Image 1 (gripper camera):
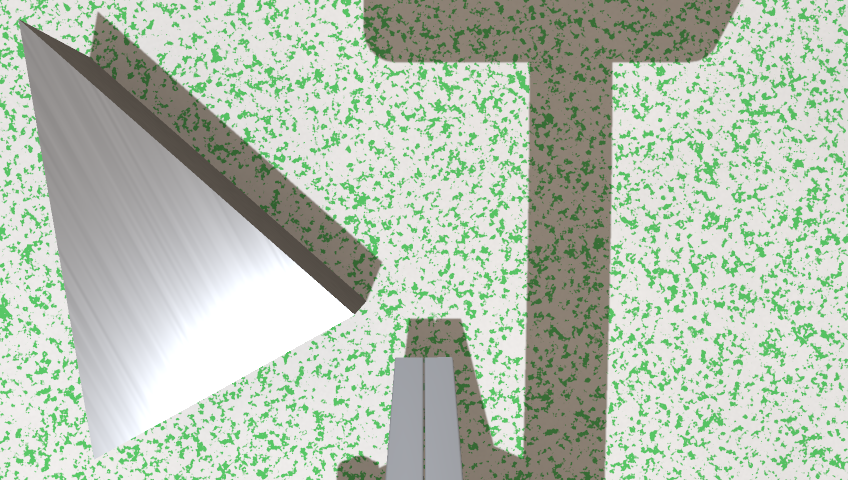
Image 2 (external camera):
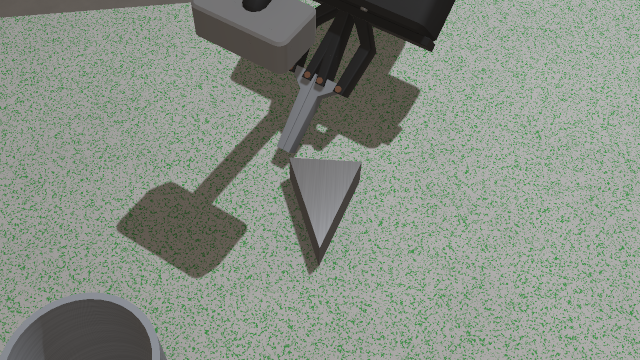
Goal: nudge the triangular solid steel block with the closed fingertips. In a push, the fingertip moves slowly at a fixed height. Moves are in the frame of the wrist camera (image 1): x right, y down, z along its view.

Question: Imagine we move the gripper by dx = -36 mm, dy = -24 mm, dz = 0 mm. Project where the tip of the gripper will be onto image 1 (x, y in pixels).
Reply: (234, 243)

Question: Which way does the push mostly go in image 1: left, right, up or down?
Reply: left

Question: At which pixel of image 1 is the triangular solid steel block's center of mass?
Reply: (181, 262)

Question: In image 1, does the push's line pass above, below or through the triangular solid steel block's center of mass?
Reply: Above it

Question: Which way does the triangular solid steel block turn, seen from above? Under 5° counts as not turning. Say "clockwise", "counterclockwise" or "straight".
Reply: counterclockwise
